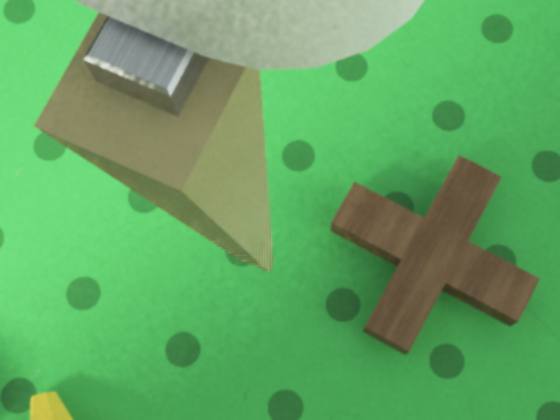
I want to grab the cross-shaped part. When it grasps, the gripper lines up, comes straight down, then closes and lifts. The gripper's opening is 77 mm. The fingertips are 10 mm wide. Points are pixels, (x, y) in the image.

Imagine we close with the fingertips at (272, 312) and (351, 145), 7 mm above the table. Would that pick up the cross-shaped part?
No.
